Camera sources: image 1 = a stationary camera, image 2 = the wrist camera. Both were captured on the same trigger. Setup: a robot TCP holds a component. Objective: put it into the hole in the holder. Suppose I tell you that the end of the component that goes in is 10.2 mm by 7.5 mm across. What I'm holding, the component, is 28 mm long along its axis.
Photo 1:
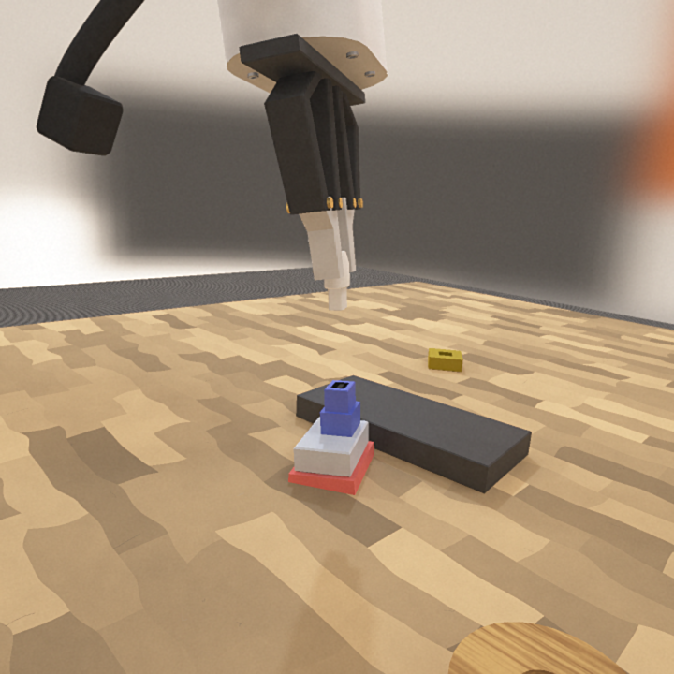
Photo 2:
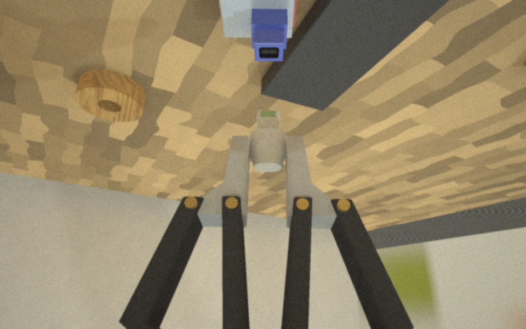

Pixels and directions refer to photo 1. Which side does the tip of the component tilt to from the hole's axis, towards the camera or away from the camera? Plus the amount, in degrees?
0°

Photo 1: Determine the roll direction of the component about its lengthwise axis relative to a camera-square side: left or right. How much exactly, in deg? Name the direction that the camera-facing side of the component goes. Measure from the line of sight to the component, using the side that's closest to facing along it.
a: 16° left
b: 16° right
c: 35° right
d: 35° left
a

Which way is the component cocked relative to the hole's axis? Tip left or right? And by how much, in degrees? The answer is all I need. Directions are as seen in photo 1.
0°
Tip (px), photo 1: [338, 308]
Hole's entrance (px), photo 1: [339, 385]
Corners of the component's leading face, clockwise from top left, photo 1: [327, 310], [333, 306], [347, 307], [342, 310]
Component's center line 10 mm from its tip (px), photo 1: [337, 288]
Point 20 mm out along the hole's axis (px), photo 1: [338, 347]
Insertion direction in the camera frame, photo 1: [0.03, 0.97, 0.24]
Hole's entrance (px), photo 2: [268, 52]
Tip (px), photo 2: [268, 114]
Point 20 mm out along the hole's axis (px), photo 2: [268, 82]
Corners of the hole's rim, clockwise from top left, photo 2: [258, 47], [279, 47], [278, 58], [259, 58]
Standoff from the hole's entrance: 40.0 mm
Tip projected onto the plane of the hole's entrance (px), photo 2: [268, 52]
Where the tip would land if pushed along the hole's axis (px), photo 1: [340, 385]

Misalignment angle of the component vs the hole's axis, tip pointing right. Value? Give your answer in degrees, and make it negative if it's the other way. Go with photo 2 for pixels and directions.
0
